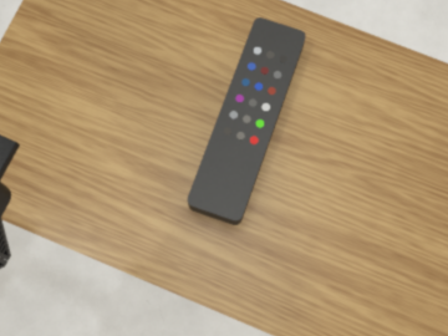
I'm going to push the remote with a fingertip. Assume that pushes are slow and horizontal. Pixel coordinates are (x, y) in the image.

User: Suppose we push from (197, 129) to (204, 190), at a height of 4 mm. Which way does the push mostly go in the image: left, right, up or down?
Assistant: down

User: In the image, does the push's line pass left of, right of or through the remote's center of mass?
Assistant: Left of it

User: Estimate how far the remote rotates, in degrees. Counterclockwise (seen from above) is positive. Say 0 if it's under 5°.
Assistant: 7
